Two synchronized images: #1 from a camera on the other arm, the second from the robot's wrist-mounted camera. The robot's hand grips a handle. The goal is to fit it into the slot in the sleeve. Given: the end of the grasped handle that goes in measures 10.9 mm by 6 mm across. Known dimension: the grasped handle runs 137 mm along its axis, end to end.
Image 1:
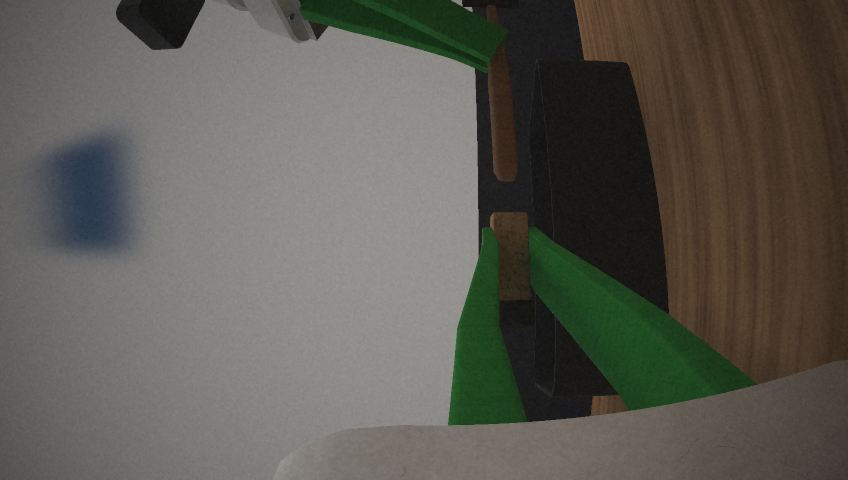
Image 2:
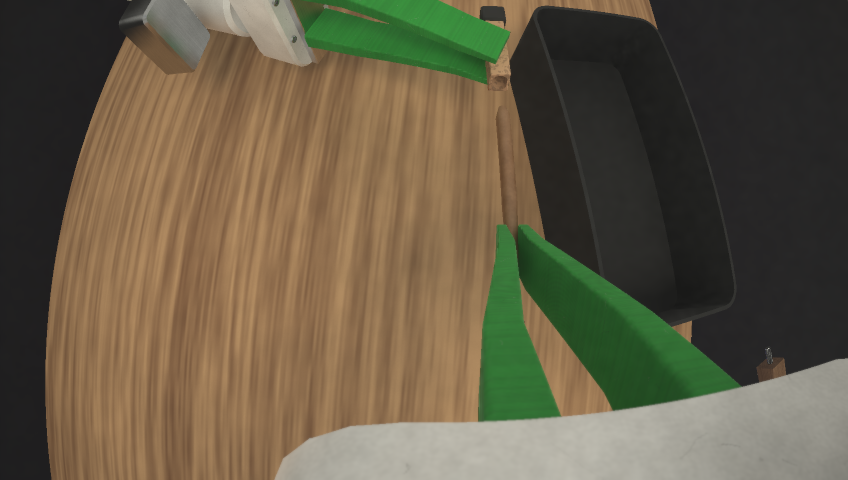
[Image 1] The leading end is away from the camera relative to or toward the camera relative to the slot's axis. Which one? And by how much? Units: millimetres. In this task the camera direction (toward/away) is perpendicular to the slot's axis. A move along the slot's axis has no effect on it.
0.0 mm
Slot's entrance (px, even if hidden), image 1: x=508, y=214
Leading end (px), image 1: x=506, y=180
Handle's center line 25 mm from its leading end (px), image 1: x=503, y=127
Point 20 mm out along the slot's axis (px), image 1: x=505, y=169
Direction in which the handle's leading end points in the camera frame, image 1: [0.01, 0.99, -0.15]
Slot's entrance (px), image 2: x=499, y=83
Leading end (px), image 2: x=501, y=109
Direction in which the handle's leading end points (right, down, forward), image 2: [0.00, -0.98, 0.22]
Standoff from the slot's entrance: 15.3 mm
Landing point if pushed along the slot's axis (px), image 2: x=499, y=83
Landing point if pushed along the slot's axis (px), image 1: x=508, y=214
